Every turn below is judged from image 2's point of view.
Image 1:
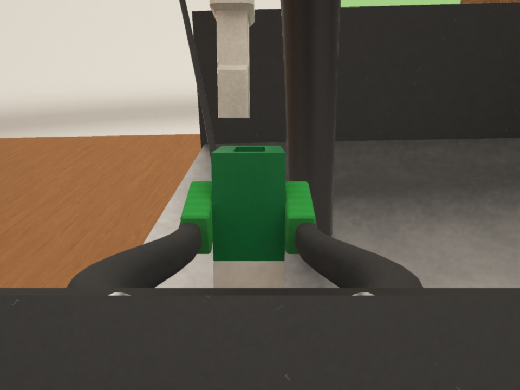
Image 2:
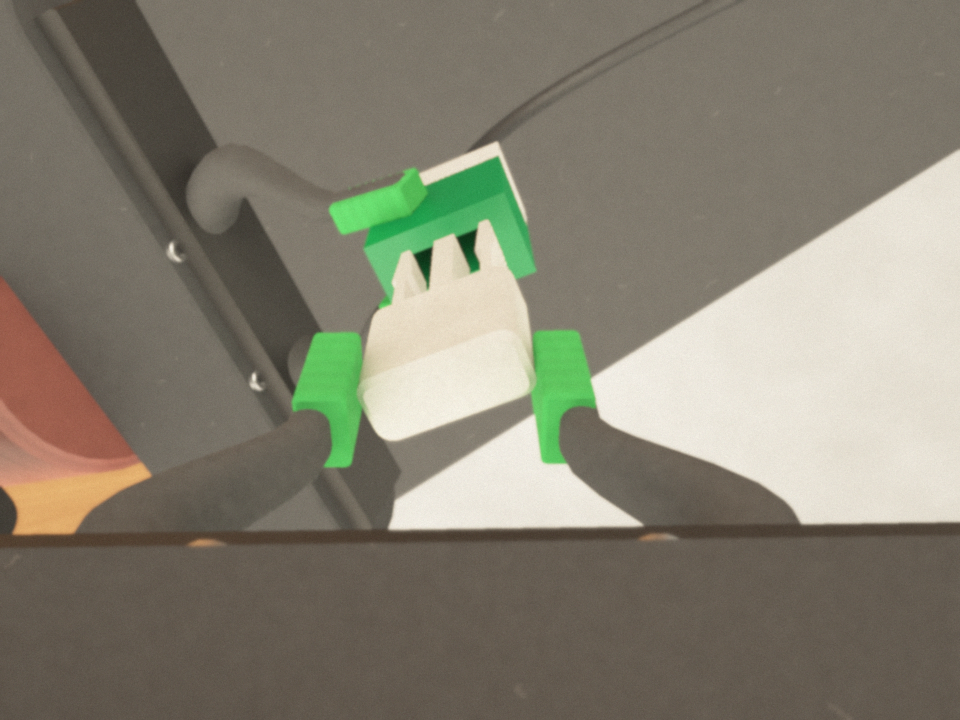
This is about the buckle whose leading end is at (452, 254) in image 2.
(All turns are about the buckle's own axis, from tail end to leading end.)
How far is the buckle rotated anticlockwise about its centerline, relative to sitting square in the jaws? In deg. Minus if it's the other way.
22

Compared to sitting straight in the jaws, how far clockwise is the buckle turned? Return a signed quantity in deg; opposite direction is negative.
-22
